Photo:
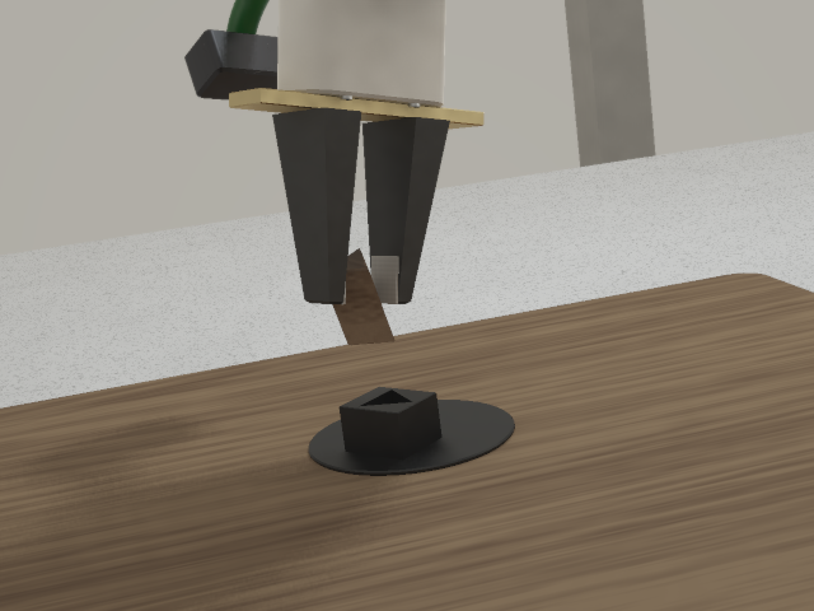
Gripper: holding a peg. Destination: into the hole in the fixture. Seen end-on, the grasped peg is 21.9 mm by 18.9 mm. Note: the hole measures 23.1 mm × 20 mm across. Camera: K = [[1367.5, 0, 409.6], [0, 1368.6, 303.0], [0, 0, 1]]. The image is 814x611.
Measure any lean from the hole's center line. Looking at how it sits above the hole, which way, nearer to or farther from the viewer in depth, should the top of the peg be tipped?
Away from the viewer
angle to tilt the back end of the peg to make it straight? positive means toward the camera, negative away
-15°
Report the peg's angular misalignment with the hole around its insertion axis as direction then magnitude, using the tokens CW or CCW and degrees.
CW 15
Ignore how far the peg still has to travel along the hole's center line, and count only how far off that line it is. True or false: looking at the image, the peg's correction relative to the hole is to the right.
True
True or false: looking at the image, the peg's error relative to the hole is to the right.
False
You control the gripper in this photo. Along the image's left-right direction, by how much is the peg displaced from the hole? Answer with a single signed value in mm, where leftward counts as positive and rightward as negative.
+1 mm
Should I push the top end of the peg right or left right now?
Right
